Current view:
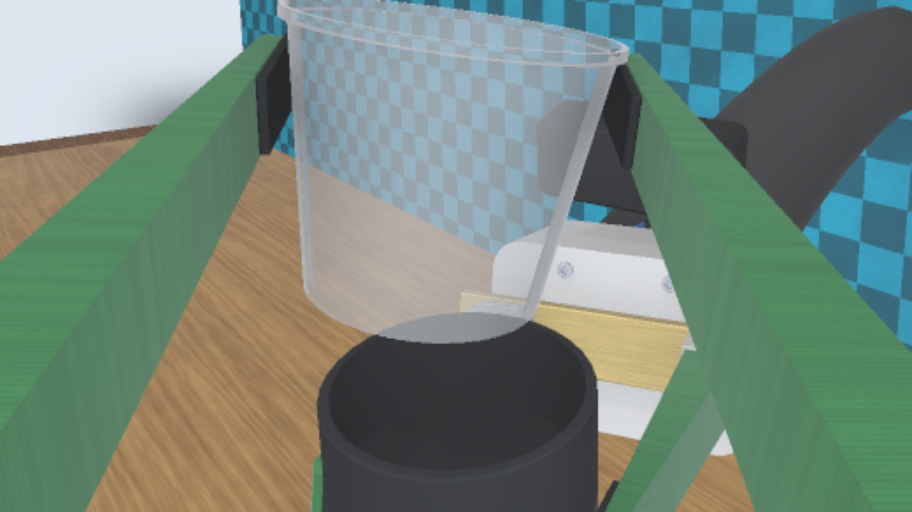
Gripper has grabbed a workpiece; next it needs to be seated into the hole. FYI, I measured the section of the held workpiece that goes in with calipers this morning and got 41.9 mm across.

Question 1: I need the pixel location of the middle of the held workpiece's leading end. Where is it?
x=423, y=285
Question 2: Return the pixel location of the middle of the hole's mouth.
x=458, y=381
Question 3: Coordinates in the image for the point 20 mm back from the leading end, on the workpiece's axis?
x=437, y=178
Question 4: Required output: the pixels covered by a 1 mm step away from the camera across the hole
3.4
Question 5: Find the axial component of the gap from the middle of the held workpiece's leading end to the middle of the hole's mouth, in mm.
14.4
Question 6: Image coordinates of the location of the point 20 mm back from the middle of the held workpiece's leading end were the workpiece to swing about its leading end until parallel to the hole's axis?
x=417, y=180
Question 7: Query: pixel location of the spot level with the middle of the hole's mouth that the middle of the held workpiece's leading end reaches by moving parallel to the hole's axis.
x=426, y=357
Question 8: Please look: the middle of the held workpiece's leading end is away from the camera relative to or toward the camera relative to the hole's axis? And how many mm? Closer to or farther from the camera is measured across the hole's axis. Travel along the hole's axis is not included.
8.4 mm away
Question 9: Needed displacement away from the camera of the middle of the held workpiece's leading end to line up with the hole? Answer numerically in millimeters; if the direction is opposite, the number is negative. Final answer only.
-8.4
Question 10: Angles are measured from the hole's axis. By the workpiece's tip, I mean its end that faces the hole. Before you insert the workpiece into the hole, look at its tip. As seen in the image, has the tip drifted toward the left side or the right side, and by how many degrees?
The left side, 10 degrees
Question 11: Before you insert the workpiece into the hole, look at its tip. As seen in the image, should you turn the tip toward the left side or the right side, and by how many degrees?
The right side, 10 degrees
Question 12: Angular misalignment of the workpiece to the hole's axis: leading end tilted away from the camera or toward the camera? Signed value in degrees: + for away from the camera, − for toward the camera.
-3
